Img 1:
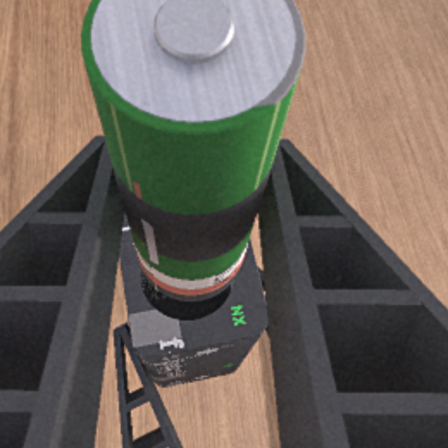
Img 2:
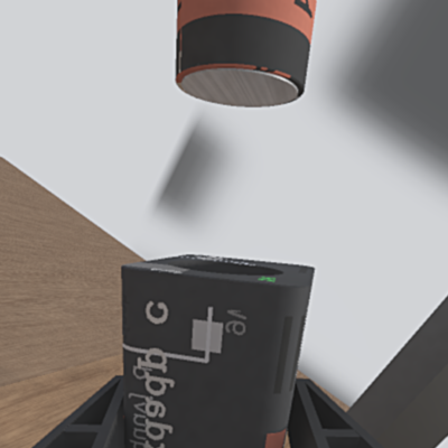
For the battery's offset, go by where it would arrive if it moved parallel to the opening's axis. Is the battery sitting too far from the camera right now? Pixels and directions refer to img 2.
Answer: No
